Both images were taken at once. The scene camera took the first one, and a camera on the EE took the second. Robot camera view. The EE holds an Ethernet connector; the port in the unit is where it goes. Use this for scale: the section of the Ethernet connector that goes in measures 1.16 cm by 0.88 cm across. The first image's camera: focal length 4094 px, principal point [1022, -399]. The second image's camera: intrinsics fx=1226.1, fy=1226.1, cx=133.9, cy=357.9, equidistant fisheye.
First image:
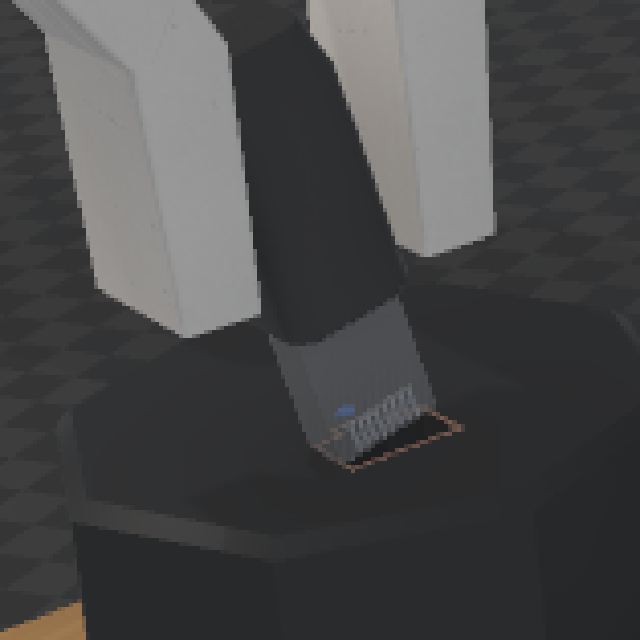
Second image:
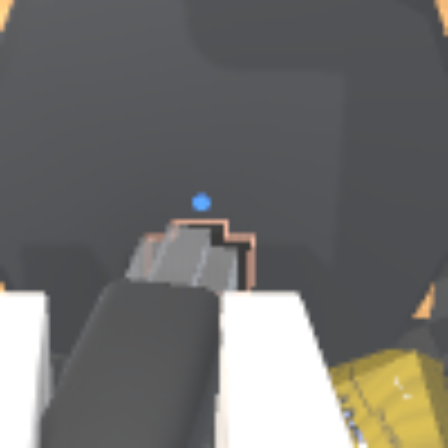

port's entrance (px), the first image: [387, 437]
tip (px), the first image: [373, 427]
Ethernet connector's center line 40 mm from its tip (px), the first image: [251, 85]
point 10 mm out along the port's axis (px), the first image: [377, 345]
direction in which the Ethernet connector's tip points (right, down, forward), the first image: [0.24, 0.90, 0.35]
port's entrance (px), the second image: [199, 265]
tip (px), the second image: [189, 267]
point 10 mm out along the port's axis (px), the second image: [203, 307]
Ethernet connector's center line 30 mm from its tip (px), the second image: [134, 411]
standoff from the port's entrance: 1.4 mm
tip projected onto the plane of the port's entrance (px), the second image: [189, 261]
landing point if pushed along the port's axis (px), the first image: [375, 440]
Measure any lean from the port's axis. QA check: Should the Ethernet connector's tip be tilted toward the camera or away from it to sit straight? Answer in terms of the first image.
The tip should be tilted 6° toward the camera.
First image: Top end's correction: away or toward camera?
away
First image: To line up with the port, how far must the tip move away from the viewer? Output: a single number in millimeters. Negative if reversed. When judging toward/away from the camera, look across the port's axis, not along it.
+0.1
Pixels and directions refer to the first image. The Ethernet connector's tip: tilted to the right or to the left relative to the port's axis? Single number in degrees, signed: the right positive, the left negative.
+11
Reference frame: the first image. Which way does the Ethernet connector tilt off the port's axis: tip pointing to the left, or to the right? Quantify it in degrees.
right, 11 degrees
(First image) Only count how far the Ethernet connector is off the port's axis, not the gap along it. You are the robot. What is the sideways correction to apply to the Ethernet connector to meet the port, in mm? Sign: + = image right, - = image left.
+1.3 mm
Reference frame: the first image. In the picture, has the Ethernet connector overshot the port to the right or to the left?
It has overshot to the left.
